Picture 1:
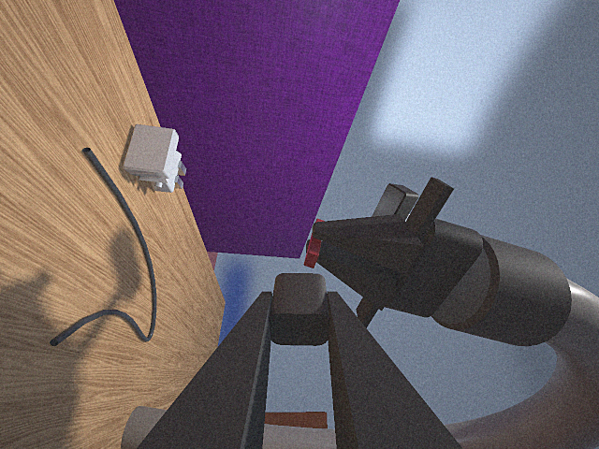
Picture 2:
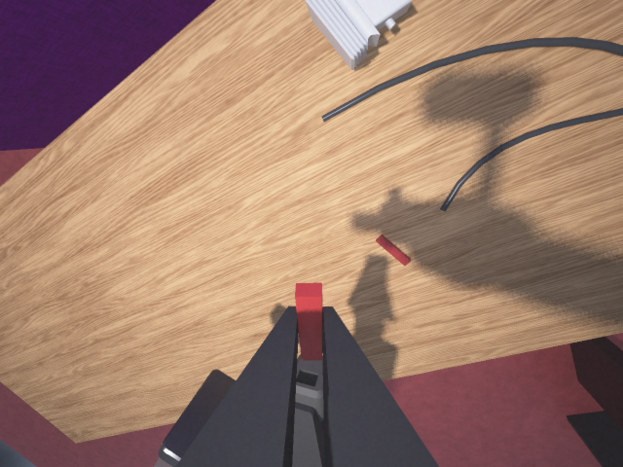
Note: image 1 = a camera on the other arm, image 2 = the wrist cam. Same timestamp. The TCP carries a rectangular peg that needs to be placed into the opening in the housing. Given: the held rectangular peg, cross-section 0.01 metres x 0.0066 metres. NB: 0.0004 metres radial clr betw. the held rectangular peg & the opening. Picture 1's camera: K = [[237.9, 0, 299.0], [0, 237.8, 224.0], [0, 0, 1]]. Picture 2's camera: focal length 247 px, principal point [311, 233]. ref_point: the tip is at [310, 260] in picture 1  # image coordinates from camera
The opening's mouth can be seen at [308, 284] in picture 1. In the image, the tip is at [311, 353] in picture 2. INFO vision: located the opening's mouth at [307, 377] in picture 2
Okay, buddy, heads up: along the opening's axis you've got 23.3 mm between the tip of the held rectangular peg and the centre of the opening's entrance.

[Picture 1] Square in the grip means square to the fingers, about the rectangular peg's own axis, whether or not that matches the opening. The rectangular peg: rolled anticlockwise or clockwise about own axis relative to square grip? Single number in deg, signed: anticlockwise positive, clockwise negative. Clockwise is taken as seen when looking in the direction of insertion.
0
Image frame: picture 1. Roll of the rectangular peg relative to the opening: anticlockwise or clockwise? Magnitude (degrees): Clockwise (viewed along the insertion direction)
16° anticlockwise
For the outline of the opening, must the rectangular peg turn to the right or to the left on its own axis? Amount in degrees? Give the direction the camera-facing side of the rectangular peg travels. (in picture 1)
16° left
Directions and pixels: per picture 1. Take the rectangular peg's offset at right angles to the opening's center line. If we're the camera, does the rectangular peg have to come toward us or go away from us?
toward us
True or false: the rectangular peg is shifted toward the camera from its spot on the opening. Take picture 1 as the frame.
False
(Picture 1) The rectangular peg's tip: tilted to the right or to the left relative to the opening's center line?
left
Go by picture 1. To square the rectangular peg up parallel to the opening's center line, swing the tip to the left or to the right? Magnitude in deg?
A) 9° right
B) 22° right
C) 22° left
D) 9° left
A
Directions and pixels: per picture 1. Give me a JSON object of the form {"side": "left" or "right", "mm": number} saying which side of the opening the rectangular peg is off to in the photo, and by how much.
{"side": "right", "mm": 1.5}
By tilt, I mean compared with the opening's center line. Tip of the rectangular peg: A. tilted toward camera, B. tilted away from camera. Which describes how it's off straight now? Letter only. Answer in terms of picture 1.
A
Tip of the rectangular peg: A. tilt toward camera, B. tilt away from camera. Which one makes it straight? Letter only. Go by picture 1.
B
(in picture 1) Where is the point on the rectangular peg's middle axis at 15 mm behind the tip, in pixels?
[313, 247]
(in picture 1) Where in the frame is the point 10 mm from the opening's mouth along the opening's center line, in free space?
[308, 270]
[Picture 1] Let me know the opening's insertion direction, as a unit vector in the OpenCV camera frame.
[-0.02, 0.51, -0.86]
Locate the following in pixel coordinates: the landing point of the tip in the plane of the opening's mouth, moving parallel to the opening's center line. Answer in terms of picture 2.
[313, 382]
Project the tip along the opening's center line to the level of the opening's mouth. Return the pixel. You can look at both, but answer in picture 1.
[311, 290]
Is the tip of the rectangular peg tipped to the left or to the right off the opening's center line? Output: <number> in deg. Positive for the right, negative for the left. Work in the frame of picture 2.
0
